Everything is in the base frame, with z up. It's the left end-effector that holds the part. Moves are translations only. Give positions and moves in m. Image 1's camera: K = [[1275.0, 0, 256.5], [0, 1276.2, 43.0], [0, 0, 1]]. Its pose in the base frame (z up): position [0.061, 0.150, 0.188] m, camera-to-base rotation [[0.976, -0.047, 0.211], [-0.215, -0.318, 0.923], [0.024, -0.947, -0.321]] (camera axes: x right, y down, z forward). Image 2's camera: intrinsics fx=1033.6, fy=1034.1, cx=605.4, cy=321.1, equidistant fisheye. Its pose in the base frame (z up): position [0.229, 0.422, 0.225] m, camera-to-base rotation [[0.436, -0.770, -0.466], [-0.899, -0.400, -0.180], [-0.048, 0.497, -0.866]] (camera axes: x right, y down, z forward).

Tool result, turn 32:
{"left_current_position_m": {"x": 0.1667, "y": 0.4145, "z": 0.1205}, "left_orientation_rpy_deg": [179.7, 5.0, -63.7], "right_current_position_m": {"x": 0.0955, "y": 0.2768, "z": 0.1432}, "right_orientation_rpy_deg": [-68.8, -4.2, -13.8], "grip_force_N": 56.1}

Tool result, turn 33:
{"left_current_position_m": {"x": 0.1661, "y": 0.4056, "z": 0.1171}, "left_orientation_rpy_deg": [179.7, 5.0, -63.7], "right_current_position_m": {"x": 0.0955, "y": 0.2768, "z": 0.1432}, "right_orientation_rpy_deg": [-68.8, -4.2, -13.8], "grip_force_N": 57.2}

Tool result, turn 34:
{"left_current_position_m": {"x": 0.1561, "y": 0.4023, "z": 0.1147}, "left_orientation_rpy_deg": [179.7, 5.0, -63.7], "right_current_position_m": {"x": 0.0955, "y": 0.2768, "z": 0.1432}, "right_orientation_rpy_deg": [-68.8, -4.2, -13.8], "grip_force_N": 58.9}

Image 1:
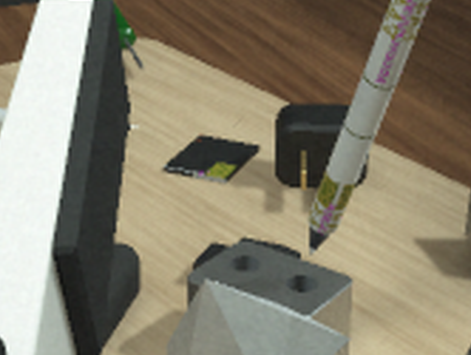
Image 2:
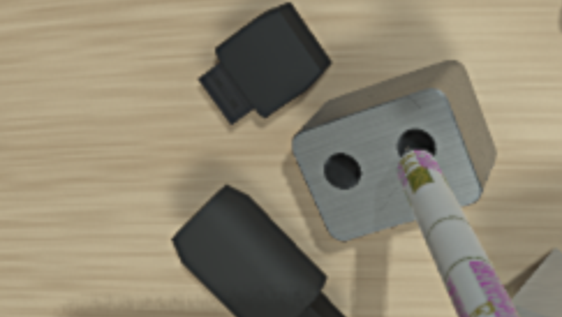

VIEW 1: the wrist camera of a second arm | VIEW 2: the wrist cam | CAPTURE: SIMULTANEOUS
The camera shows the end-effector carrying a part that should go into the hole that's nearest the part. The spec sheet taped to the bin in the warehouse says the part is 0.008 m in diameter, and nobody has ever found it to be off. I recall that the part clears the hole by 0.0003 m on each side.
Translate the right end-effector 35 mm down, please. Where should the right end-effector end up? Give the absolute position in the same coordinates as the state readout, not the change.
{"x": 0.0955, "y": 0.2768, "z": 0.1082}
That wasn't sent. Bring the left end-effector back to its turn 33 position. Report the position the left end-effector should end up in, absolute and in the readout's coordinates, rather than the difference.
{"x": 0.1661, "y": 0.4056, "z": 0.1171}
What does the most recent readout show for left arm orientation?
[179.7, 5.0, -63.7]
